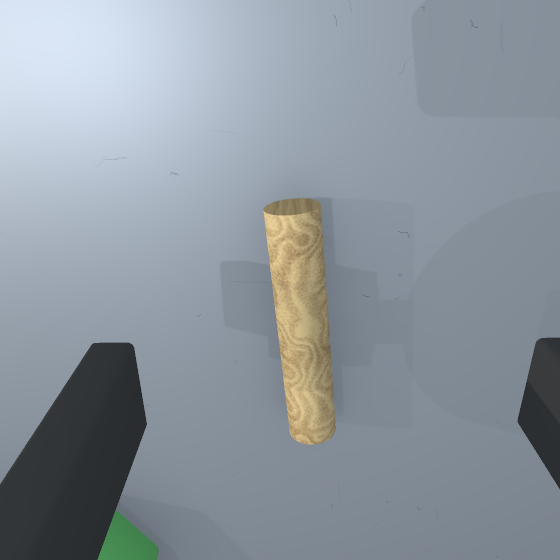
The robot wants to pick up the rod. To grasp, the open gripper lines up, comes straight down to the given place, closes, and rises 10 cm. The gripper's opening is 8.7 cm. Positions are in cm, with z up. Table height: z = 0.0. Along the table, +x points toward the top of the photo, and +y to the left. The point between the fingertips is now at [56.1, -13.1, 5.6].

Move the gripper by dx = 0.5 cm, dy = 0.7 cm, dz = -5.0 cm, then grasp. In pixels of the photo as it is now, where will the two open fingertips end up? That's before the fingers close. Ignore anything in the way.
[160, 273] and [436, 270]

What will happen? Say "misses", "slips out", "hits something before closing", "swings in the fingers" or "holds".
holds
